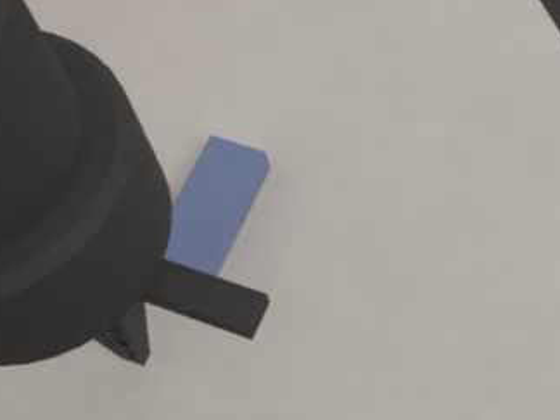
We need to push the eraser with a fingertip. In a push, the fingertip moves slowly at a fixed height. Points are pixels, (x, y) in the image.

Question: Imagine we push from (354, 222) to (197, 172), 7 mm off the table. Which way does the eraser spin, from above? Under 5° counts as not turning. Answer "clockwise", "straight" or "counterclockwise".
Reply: counterclockwise
